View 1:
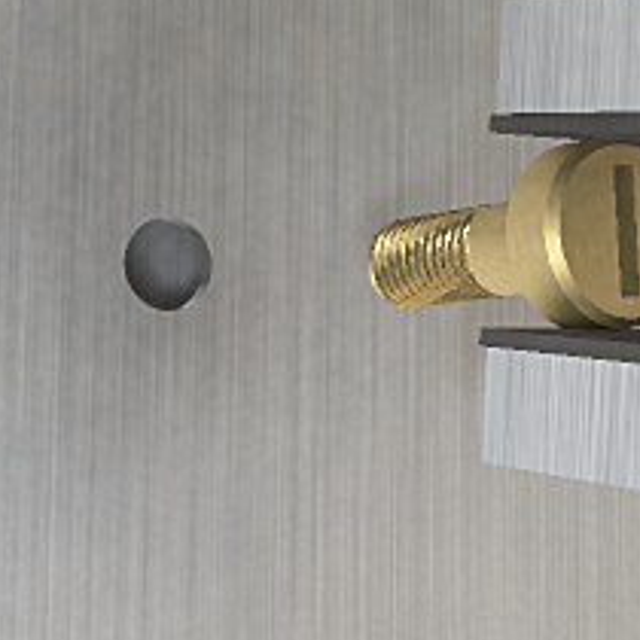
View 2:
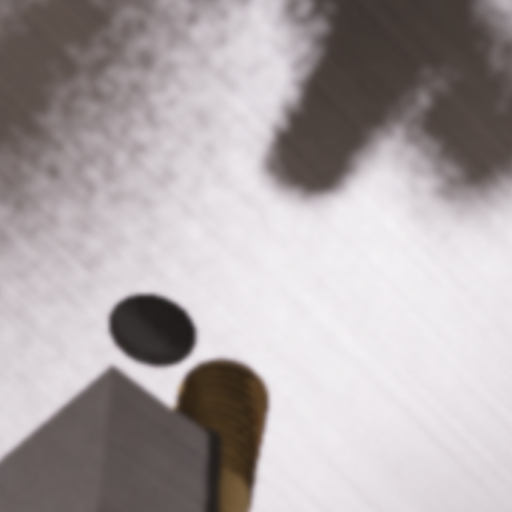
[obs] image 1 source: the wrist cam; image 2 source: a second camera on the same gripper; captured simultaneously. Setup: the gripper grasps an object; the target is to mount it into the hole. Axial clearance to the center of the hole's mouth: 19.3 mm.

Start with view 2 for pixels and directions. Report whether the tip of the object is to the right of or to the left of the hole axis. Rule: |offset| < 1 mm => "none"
right

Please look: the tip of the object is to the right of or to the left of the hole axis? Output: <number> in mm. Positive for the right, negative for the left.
8

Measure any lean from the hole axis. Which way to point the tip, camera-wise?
Toward the camera.

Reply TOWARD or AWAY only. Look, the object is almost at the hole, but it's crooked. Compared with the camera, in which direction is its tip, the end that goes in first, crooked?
AWAY

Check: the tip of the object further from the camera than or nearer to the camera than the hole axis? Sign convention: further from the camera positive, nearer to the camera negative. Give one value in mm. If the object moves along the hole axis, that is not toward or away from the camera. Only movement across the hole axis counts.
-12
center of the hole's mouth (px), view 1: (168, 264)
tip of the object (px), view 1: (402, 264)
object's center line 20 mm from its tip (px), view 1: (542, 243)
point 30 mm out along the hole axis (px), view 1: (313, 228)
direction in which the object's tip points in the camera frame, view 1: [-0.61, 0.12, 0.78]
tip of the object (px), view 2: (224, 394)
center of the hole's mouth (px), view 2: (152, 330)
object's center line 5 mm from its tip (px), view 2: (217, 429)
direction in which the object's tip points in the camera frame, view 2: [0.14, -0.57, 0.81]
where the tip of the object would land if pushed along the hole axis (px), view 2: (267, 264)
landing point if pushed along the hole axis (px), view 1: (305, 283)

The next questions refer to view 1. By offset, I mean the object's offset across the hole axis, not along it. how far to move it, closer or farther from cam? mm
closer, 13 mm
